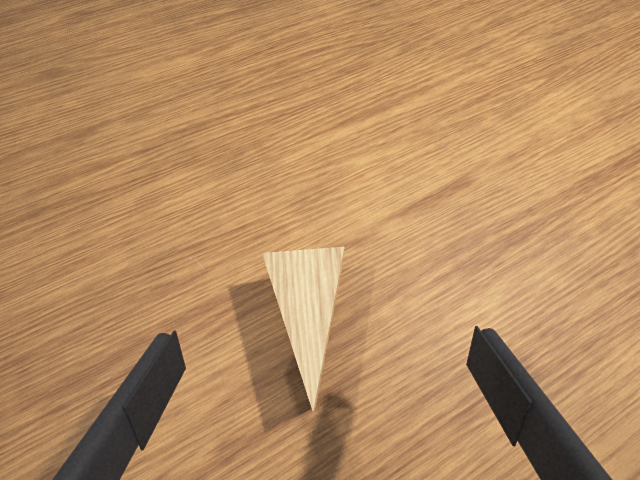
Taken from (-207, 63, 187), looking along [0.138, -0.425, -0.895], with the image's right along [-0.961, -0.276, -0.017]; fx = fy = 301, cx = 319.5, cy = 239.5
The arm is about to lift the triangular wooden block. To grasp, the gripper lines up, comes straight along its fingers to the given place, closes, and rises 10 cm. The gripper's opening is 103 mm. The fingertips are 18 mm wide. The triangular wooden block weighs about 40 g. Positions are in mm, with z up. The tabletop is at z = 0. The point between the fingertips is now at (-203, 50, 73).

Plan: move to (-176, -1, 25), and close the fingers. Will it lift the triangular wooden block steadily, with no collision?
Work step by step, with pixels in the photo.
Open fingertips: (216, 257) and (392, 254)
Their height above the table: 25 mm
Way in: clear.
The fingers overlap it by 32 mm from their tips.
Width at the pads: 44 mm
Once gripped, the pads press on it head-on.
Weight: about 40 g
Center of mass: (308, 305)
The pads can hold that.
Answer: Yes.

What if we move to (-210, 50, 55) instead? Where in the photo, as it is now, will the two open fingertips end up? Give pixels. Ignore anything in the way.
(216, 359) and (468, 355)

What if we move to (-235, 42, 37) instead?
(285, 361) and (509, 357)
